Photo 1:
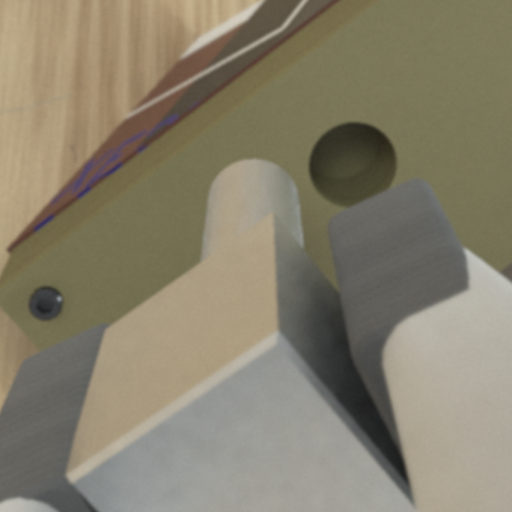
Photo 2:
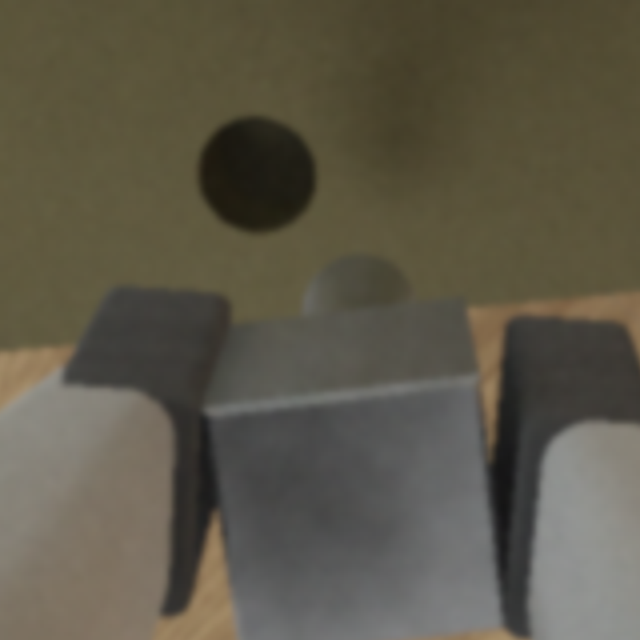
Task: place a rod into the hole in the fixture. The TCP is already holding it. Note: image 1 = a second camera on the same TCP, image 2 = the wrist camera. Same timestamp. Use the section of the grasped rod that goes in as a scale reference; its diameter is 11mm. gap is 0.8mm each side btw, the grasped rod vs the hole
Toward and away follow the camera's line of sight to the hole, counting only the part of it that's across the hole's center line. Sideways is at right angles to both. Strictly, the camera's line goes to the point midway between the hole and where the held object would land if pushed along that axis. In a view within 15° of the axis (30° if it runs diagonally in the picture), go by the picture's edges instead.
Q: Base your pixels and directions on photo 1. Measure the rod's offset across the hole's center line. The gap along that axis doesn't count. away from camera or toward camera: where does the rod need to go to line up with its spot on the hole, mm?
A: away from camera, 6.5 mm

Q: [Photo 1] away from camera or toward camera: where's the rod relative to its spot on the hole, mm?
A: toward camera, 6.5 mm

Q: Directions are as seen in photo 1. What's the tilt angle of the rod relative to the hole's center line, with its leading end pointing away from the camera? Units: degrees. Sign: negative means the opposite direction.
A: -2.2

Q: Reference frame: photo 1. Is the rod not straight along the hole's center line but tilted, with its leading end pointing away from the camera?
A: No

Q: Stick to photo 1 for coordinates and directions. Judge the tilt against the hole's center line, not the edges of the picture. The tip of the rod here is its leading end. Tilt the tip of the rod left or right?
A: Left

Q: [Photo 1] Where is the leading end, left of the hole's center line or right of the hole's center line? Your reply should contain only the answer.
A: Left

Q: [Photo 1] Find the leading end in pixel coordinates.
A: (253, 201)

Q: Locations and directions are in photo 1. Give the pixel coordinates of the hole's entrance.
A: (353, 165)

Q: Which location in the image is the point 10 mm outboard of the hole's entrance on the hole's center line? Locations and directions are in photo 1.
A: (365, 188)

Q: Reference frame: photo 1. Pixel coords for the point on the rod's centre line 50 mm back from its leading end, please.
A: (251, 490)

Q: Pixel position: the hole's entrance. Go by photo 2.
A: (257, 175)

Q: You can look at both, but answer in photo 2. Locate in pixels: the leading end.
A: (360, 309)

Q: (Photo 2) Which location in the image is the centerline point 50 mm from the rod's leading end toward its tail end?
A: (358, 516)

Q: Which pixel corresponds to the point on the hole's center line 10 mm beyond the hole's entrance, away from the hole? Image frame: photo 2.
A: (241, 198)

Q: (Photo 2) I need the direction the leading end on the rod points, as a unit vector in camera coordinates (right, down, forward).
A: [-0.04, -0.24, 0.97]

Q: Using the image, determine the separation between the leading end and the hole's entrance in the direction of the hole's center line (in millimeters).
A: 17.7 mm

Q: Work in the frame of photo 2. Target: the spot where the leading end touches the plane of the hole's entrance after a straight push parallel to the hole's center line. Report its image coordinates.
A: (376, 259)

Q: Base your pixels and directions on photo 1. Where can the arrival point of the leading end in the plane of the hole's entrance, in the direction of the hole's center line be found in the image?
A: (245, 158)

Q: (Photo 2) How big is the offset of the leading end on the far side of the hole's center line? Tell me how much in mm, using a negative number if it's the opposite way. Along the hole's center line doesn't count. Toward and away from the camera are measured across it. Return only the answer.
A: 2.7
